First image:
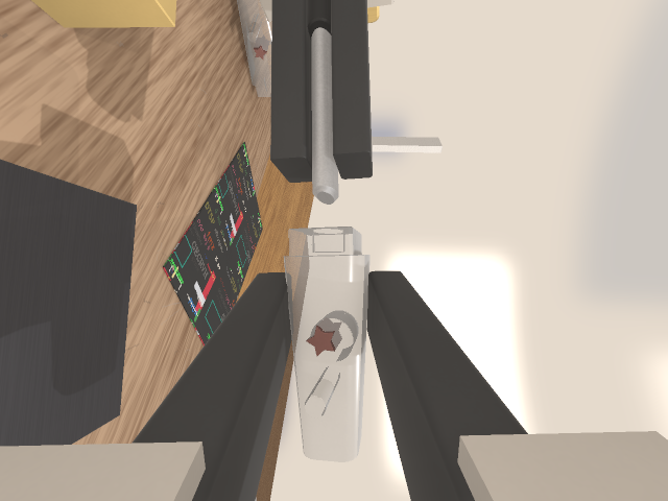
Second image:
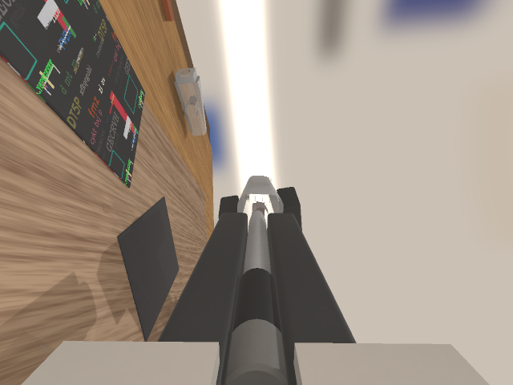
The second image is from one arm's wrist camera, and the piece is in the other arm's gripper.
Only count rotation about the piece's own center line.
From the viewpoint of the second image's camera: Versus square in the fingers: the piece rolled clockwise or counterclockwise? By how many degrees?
Clockwise, 11 degrees

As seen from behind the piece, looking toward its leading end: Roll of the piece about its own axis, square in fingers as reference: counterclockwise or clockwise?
Counterclockwise

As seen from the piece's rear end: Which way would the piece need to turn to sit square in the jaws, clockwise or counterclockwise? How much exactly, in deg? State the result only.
Clockwise, 11 degrees

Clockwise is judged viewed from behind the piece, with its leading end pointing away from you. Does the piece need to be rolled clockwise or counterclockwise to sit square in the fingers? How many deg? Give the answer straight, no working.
Clockwise, 11 degrees
